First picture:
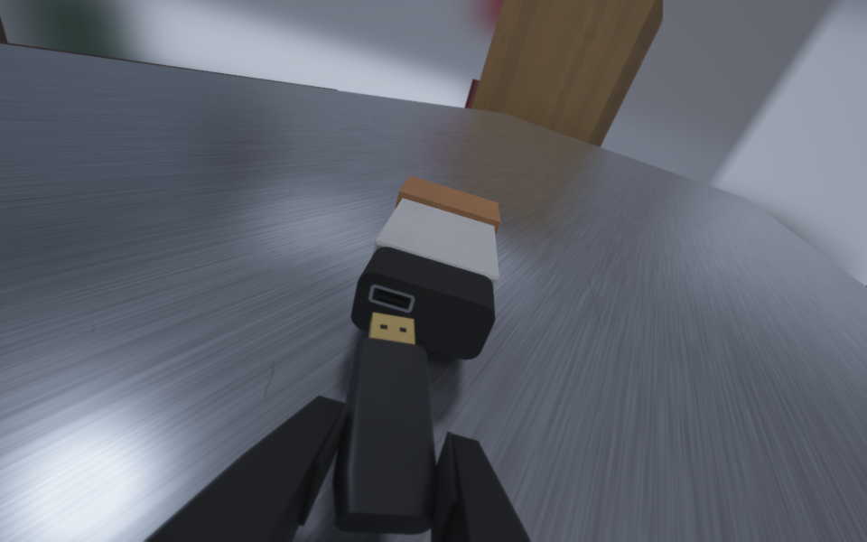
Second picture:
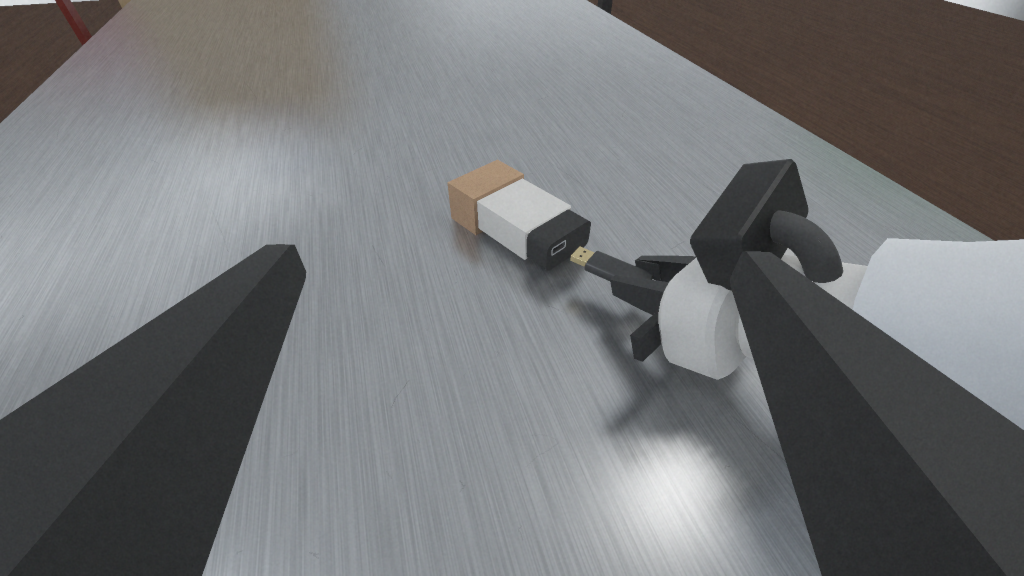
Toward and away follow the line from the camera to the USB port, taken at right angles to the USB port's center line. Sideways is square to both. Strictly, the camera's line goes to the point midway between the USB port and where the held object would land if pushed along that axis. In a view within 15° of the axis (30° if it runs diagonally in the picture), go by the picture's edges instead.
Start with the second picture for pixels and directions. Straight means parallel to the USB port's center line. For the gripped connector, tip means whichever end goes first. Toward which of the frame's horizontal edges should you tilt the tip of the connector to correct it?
Toward the top edge
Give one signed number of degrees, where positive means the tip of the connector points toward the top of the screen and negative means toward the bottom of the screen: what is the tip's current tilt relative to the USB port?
-8.4
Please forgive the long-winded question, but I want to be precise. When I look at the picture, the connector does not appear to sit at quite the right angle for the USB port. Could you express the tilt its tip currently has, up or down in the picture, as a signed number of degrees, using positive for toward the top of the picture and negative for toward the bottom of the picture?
-8.4°
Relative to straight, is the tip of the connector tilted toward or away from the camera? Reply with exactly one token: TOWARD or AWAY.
TOWARD
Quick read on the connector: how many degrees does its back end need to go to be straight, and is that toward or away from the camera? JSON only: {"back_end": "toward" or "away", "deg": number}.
{"back_end": "toward", "deg": 7.4}
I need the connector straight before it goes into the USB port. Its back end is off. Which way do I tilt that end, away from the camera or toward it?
Toward the camera.
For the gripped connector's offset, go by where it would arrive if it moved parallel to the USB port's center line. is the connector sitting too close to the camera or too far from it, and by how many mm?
too far from the camera, 1.1 mm
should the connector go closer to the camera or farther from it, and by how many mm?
closer to the camera, 1.1 mm
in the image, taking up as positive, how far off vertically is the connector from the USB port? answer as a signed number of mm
+2.6 mm
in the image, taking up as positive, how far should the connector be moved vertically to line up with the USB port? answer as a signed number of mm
-2.6 mm
